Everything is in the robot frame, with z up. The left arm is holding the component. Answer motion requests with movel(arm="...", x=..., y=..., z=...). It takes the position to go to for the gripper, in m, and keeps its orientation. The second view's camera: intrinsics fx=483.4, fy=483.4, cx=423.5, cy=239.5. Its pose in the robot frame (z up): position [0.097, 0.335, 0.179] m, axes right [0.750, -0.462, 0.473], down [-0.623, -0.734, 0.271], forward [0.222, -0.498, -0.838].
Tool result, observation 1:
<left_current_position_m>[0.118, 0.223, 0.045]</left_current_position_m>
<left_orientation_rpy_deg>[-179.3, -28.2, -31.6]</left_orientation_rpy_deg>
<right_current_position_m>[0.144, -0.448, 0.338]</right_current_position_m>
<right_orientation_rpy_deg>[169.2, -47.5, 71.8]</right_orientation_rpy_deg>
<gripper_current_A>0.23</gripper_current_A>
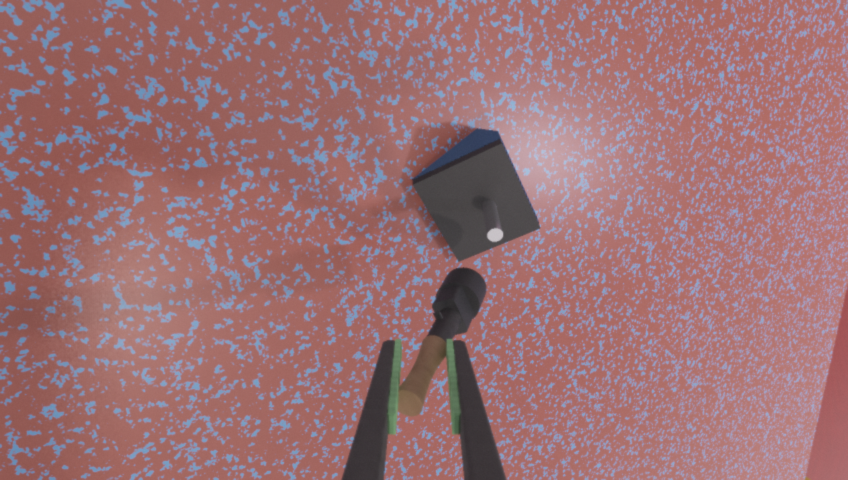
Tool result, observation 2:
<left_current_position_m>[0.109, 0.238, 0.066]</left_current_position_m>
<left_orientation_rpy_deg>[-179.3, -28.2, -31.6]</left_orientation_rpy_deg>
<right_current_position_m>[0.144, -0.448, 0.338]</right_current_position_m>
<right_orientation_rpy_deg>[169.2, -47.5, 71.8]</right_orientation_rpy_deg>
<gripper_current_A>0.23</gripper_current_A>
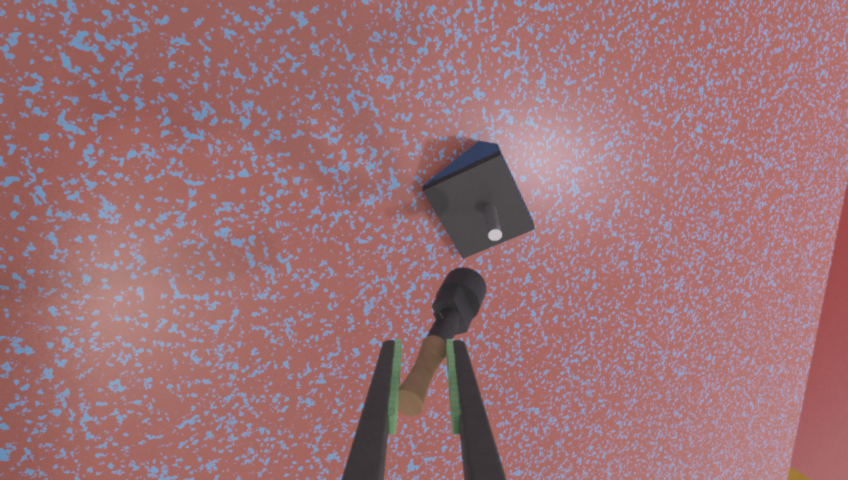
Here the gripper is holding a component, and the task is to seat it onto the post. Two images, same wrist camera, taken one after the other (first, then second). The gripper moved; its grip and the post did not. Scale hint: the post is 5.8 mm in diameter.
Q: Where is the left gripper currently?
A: [0.109, 0.238, 0.066]
